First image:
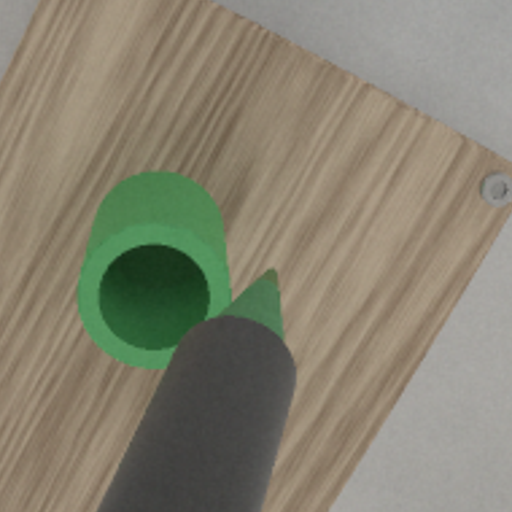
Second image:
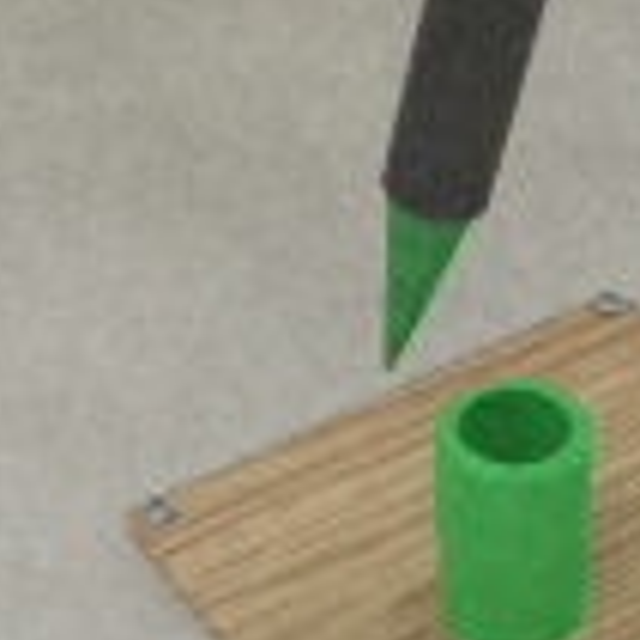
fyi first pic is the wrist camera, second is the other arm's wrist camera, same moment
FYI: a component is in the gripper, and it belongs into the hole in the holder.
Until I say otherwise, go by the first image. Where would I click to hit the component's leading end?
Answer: [271, 272]
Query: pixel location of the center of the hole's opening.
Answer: [154, 297]
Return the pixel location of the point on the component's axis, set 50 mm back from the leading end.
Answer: [209, 438]
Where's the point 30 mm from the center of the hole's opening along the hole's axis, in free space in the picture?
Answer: [149, 367]
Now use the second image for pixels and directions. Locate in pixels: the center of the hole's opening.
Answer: [514, 426]
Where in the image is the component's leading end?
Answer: [388, 368]
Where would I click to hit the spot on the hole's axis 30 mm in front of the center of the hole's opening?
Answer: [517, 267]
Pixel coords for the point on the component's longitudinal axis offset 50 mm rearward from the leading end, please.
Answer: [461, 90]
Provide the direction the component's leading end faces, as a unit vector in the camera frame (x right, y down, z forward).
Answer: [-0.19, 0.75, 0.63]
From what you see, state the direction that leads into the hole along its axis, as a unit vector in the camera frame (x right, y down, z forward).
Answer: [0.03, 0.78, 0.62]
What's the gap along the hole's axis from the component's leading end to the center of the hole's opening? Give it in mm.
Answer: 10 mm
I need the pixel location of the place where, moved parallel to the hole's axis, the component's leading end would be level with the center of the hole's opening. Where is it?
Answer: [390, 419]
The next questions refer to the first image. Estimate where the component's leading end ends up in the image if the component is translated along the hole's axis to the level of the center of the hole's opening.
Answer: [267, 253]
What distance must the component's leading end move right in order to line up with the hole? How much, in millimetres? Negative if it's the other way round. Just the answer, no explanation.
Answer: -18
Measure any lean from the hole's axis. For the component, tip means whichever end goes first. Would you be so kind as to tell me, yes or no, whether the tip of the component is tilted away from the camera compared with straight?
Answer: No
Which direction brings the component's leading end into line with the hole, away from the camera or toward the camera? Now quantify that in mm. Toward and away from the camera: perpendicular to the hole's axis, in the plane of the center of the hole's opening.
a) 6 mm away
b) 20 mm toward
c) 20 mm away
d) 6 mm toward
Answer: a
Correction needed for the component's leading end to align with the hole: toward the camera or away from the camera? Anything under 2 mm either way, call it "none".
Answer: away
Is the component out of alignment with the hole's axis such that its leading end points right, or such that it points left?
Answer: right
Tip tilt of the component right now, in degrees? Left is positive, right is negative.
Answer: -12°
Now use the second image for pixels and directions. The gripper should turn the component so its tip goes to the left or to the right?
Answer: So the tip goes to the right.
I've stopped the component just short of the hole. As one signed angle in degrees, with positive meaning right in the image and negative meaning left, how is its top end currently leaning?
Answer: 13°
